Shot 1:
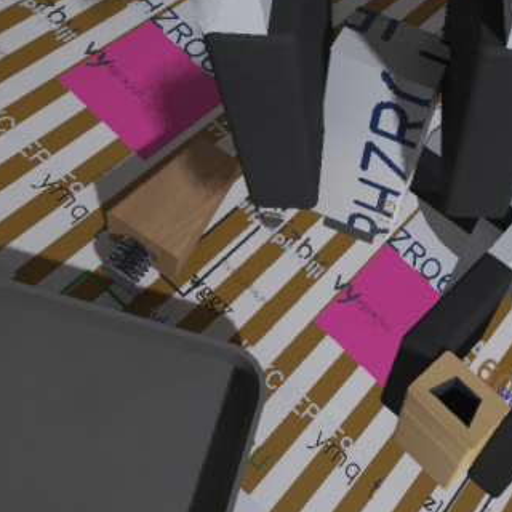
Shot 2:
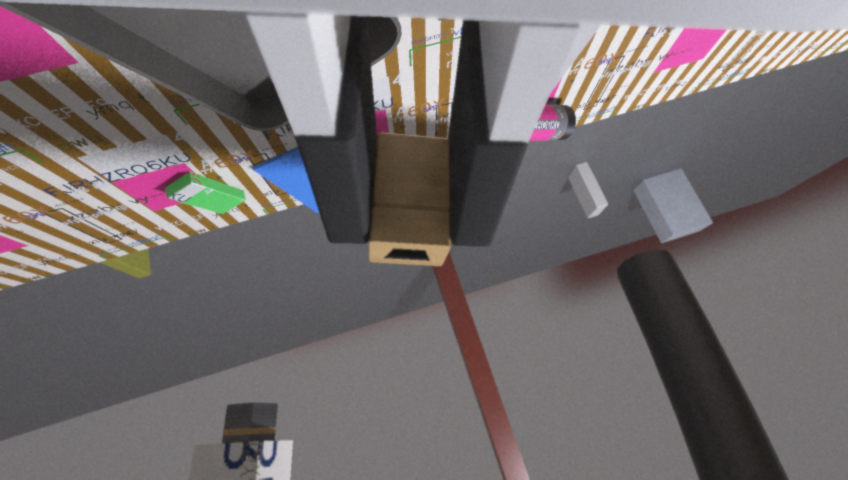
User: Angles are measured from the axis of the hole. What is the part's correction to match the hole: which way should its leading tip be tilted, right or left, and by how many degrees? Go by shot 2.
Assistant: Right, 3 degrees

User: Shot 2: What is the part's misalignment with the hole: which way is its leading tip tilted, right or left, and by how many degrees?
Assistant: Left, 3 degrees

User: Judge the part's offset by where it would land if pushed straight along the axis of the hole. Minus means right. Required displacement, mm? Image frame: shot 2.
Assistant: -24.9 mm

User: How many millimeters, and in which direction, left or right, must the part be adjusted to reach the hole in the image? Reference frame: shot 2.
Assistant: 24.9 mm, right

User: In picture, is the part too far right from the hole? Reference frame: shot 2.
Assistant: No

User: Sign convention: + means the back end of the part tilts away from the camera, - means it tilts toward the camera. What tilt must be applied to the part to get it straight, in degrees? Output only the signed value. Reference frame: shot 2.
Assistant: +3

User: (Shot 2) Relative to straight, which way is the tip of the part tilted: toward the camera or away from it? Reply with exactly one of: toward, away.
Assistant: away

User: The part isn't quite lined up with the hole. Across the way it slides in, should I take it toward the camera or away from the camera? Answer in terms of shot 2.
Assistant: toward

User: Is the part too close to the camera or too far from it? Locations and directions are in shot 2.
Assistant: Too far
